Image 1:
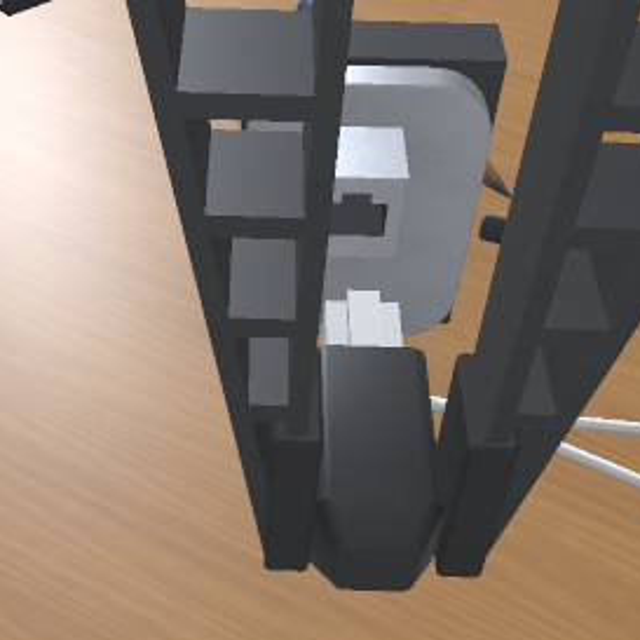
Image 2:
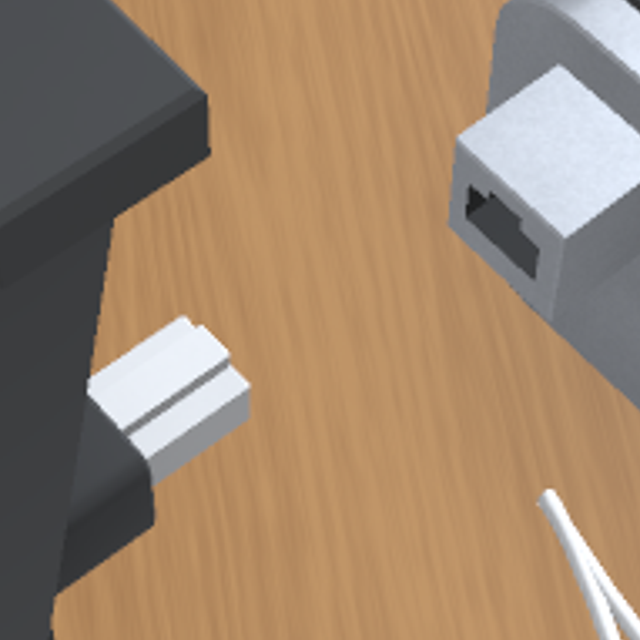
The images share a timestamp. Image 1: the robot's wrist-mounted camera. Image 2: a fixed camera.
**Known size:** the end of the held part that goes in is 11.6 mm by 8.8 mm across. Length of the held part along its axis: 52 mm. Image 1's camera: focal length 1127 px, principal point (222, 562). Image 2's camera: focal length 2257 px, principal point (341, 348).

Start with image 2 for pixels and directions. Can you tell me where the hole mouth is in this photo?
(501, 232)
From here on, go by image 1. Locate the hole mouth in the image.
(354, 220)
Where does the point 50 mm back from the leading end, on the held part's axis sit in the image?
(375, 559)
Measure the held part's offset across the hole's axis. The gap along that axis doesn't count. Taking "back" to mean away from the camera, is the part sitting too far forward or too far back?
too far forward
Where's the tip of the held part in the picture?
(359, 317)
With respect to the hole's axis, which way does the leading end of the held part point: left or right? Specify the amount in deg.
Right, 1 deg
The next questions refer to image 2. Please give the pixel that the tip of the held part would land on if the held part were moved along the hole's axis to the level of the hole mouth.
(495, 166)
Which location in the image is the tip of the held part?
(217, 365)
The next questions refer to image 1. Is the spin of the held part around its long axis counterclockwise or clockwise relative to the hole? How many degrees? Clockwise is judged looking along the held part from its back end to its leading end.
0 deg
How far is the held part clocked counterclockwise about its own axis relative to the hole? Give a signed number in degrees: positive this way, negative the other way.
0
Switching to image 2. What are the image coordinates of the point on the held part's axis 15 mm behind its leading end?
(107, 442)
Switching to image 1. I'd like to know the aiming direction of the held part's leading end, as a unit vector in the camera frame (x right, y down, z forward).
[0.03, -0.78, 0.62]
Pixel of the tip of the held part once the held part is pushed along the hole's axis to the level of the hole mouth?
(347, 169)
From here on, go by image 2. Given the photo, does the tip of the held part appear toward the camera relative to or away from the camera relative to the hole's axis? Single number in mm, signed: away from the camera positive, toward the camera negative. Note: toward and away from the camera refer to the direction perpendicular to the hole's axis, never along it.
-8.9
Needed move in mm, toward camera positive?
-8.9 mm
